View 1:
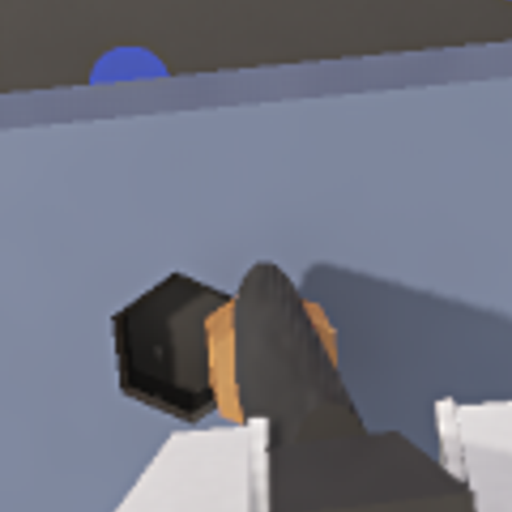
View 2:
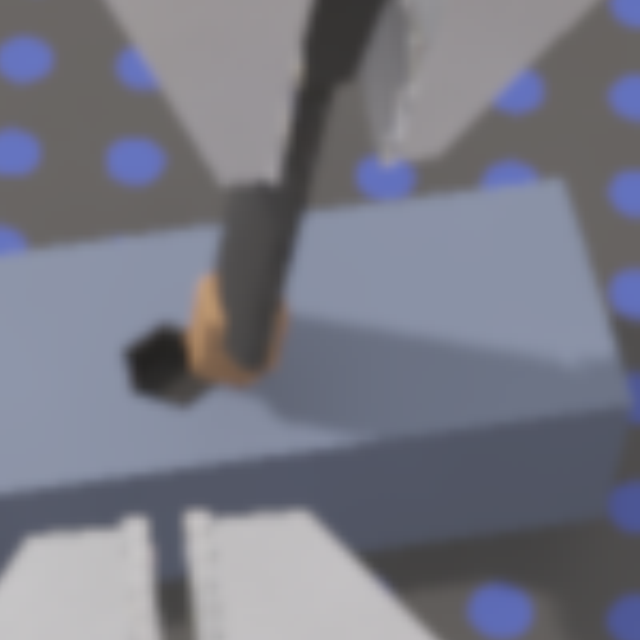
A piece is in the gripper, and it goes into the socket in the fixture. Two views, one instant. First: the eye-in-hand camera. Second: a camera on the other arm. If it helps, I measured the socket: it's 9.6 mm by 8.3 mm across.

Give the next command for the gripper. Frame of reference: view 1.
Tilt the piece's back end 6° left, pivoting on its leading end. Move the piece 5.5 mm left and 0.5 mm down in the image. Then push it straight in.
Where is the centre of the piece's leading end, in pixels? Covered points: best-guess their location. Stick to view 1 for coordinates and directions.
(265, 344)
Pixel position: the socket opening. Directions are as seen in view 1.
(184, 348)
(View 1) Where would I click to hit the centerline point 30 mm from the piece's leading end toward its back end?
(313, 464)
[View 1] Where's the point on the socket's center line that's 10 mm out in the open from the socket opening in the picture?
(177, 385)
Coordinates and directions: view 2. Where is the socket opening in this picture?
(174, 364)
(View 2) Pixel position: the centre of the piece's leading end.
(231, 354)
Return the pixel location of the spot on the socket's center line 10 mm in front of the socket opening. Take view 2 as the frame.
(176, 300)
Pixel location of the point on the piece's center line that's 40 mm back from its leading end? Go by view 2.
(297, 62)
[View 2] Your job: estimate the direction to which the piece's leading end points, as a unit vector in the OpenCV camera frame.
[-0.07, 0.52, 0.85]
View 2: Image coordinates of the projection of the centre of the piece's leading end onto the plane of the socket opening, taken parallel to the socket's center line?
(231, 357)
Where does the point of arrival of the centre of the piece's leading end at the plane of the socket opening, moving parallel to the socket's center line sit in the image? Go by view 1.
(265, 342)
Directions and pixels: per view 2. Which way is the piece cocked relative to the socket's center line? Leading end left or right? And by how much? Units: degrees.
Left, 6°
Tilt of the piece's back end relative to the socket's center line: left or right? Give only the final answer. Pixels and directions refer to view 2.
Right
